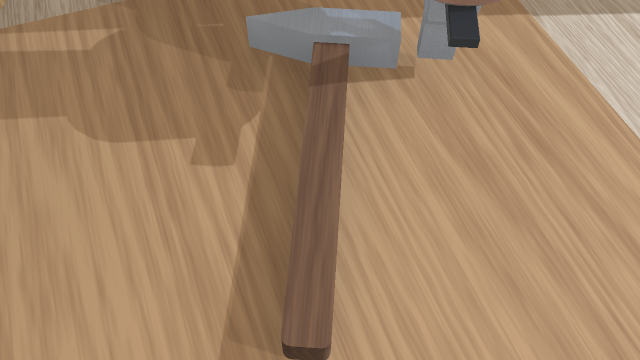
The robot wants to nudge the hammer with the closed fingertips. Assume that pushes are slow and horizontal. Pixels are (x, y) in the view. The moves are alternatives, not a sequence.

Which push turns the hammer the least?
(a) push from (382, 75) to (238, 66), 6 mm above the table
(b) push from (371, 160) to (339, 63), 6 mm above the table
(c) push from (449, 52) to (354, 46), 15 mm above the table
(c)

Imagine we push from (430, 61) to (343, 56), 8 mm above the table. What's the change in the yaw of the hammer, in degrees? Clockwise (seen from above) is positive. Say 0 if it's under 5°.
0

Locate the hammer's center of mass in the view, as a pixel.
(336, 51)

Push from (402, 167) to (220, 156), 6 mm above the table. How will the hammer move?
It slides, and turns clockwise by about 45° (seen from above).

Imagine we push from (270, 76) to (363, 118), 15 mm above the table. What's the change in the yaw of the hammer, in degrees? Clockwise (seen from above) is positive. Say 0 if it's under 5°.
-35

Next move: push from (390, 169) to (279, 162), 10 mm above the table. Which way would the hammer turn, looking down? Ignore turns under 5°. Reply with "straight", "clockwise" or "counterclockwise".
clockwise

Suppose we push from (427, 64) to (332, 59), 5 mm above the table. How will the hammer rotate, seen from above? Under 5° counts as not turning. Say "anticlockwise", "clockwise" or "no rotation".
no rotation

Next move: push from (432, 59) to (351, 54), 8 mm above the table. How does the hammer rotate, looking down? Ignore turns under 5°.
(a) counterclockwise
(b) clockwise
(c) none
c

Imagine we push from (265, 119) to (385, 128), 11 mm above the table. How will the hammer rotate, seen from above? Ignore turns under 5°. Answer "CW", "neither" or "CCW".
CCW

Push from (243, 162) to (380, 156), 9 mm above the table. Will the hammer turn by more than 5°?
Yes.

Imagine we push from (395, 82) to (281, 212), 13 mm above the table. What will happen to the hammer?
It slides, and turns clockwise by about 15° (seen from above).

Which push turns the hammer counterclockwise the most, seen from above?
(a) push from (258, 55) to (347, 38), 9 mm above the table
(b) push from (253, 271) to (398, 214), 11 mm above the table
(b)
